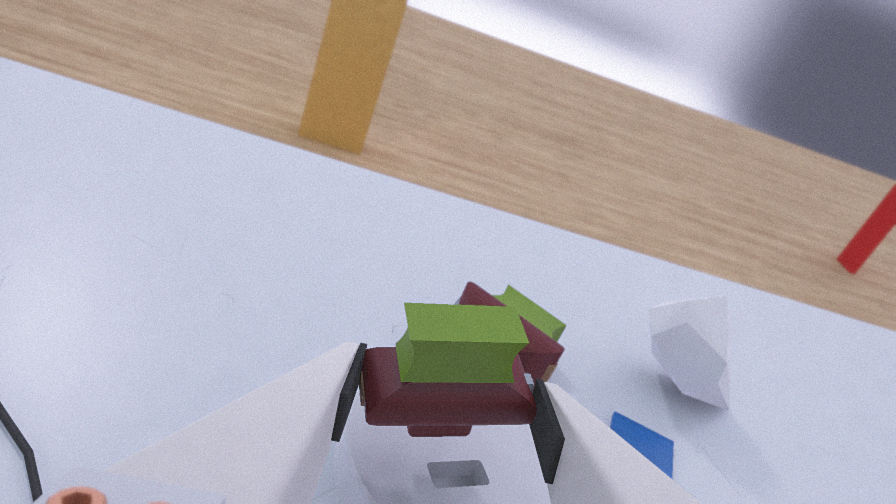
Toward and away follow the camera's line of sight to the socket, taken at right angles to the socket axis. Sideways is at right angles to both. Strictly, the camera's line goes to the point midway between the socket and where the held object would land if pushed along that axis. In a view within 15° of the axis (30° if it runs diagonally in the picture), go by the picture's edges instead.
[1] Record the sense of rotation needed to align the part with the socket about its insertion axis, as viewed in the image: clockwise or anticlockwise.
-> anticlockwise
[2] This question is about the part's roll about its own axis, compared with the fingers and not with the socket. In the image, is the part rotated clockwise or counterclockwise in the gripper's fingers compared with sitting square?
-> counterclockwise
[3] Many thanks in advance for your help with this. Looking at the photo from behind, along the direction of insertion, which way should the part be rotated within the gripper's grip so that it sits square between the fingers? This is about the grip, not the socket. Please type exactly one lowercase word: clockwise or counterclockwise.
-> clockwise
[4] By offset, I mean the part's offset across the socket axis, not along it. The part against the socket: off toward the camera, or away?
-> away
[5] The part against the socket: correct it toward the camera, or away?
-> toward the camera
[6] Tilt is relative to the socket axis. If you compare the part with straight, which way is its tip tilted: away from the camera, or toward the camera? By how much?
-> Away from the camera, 6 degrees
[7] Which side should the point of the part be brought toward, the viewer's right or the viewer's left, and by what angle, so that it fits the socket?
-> The viewer's left, 7°
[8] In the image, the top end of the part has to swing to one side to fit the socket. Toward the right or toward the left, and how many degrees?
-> Toward the right, 7°
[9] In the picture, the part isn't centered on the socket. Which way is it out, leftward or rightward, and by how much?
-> Leftward, 11.1 mm
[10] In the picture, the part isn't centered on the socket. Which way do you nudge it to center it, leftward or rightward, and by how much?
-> Rightward, 11.1 mm
